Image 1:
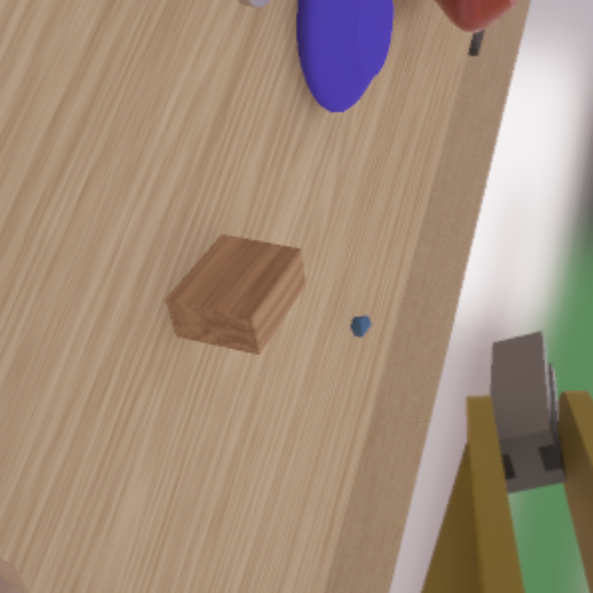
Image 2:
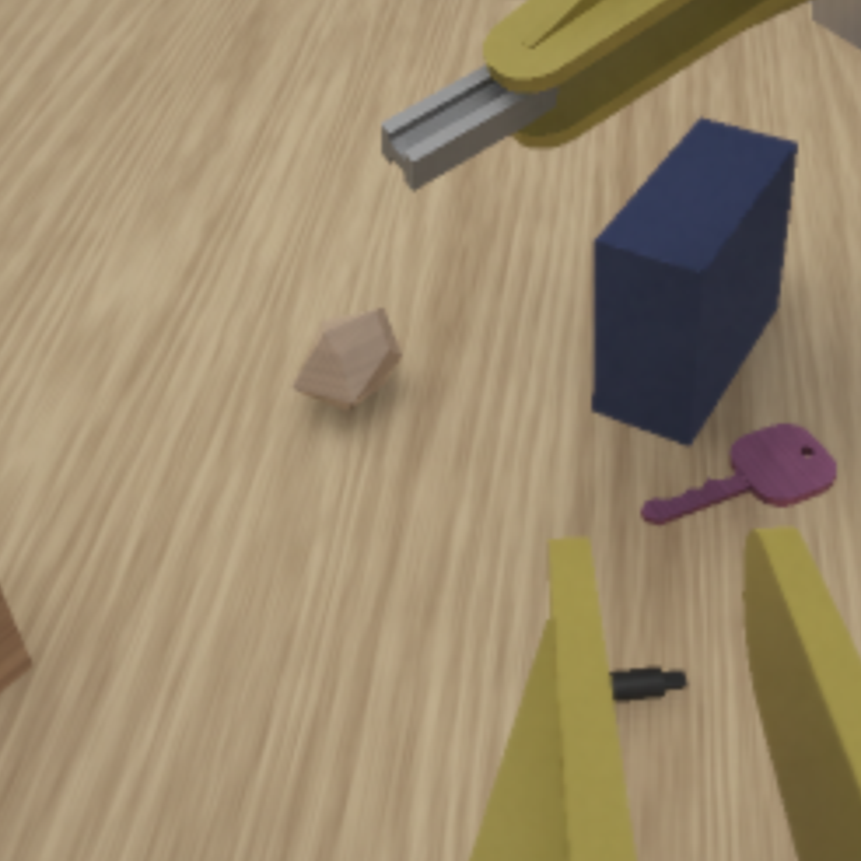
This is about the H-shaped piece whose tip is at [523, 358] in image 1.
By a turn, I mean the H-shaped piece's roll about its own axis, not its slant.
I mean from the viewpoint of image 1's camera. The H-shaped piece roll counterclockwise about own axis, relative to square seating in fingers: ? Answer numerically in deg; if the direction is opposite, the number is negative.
15.4
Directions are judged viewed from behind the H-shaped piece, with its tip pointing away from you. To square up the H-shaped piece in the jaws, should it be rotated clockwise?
yes
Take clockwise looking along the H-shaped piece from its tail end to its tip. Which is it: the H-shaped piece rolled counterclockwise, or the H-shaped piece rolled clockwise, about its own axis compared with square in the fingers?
counterclockwise
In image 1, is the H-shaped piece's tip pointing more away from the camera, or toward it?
away
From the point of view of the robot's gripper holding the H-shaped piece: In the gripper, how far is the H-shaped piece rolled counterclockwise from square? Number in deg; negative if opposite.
15.4
